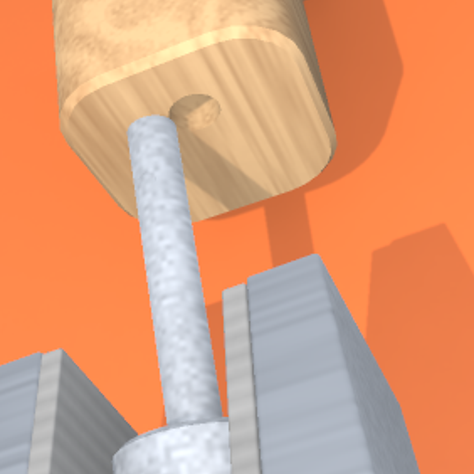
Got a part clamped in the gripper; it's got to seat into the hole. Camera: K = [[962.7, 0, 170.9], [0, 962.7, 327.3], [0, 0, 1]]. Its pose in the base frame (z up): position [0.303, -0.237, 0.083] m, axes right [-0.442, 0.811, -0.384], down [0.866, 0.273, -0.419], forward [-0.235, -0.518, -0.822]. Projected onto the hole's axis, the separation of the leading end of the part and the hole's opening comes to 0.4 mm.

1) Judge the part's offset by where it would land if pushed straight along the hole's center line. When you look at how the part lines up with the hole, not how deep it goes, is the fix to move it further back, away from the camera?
No
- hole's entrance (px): (194, 112)
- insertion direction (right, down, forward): [-0.11, -0.87, 0.49]
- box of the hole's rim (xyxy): [168, 94, 220, 129]
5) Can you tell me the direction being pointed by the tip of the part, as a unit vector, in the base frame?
[-0.82, -0.56, 0.10]
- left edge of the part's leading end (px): (127, 134)
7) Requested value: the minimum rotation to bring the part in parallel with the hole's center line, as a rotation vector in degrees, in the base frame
[3, -4, 1]
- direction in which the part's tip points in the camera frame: [-0.13, -0.90, 0.41]
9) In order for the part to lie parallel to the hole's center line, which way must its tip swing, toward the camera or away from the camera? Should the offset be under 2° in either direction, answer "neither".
away
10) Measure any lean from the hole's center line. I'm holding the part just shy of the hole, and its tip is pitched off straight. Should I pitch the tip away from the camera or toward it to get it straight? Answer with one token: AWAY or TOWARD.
AWAY
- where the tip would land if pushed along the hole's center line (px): (151, 127)
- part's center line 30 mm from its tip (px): (200, 459)
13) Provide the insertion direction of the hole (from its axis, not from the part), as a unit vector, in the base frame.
[-0.82, -0.58, 0.00]
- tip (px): (151, 130)
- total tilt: 6°
